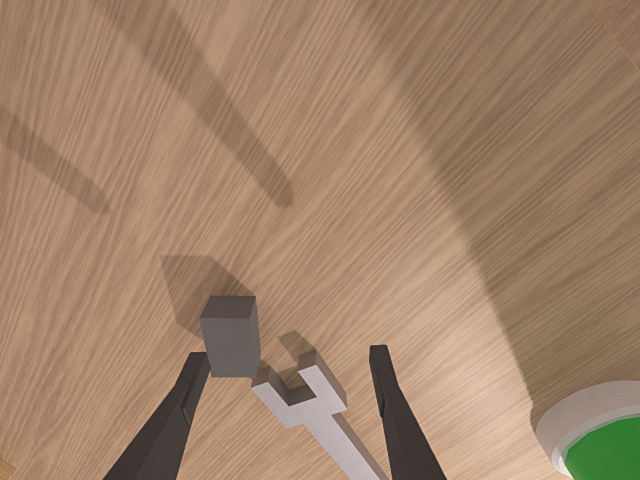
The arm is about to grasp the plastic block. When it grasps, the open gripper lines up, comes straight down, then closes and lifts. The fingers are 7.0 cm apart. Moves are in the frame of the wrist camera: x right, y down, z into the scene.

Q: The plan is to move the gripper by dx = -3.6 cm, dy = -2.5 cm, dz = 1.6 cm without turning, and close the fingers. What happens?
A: The fingers miss it, and close on air.

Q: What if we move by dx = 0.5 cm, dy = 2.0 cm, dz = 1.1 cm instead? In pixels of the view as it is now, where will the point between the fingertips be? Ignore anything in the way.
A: (302, 389)

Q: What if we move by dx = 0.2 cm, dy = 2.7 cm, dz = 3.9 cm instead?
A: (299, 377)

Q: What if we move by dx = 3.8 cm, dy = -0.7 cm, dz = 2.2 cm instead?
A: (367, 326)

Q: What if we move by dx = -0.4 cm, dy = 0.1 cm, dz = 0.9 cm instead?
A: (282, 352)
